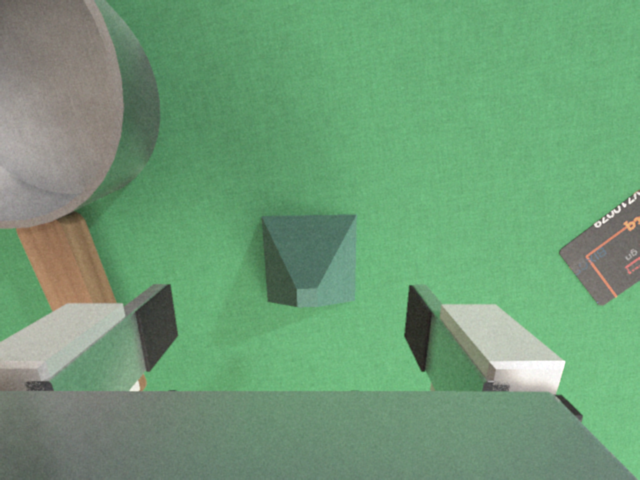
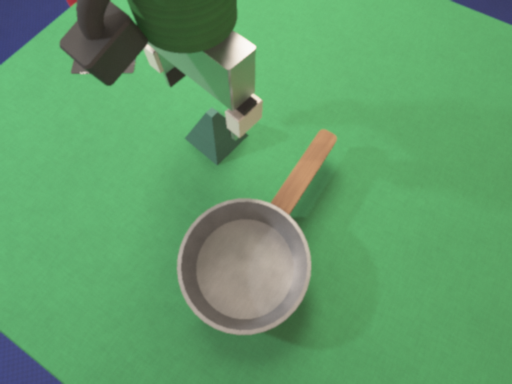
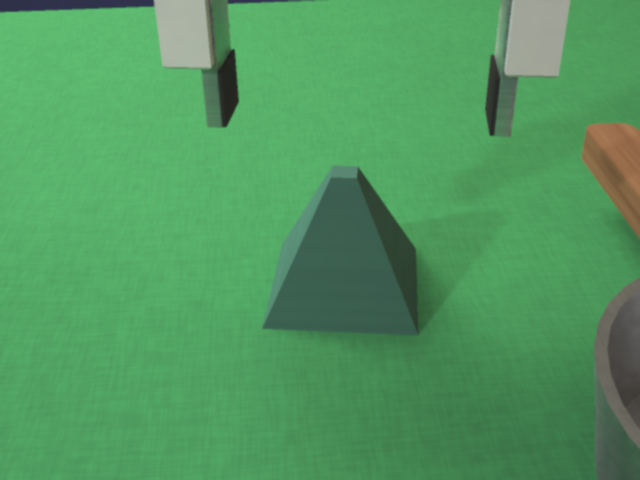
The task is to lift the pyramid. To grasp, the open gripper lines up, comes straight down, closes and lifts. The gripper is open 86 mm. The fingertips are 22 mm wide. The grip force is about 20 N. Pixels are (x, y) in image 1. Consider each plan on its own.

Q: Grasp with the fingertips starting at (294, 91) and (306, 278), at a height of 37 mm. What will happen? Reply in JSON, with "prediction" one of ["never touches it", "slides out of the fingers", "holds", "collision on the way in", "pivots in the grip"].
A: {"prediction": "collision on the way in"}

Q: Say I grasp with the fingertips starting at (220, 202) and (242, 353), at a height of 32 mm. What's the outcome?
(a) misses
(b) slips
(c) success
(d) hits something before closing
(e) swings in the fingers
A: a
